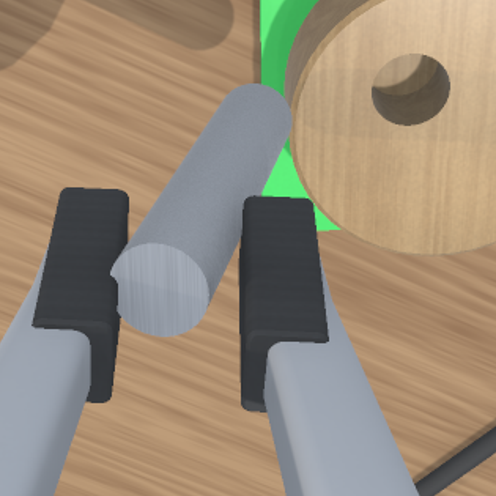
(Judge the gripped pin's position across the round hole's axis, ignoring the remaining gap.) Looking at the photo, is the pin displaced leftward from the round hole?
Yes

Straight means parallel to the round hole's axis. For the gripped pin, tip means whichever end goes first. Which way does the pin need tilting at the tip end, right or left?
Left

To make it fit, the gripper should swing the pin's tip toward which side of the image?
Left

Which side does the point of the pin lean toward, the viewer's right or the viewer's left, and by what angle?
The viewer's right, 10°

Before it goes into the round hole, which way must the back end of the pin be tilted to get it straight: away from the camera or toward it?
The back end must be tilted 8° away from the camera.

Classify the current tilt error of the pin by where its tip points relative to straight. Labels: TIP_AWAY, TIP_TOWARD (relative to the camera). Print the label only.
TIP_AWAY
